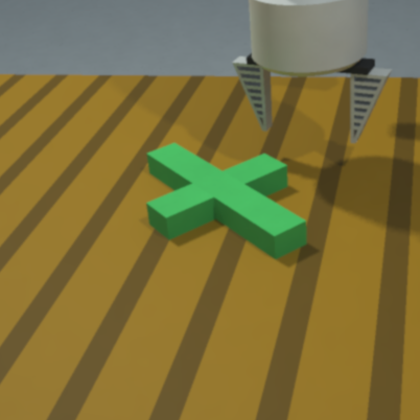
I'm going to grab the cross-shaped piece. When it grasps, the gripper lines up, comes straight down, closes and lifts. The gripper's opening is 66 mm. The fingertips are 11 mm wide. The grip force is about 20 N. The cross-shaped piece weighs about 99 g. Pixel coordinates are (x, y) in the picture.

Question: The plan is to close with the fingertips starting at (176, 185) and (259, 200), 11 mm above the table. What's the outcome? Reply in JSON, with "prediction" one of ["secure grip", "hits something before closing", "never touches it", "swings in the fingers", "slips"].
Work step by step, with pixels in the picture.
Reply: Way in: a finger hits the cross-shaped piece at (260, 197).
Answer: {"prediction": "hits something before closing"}
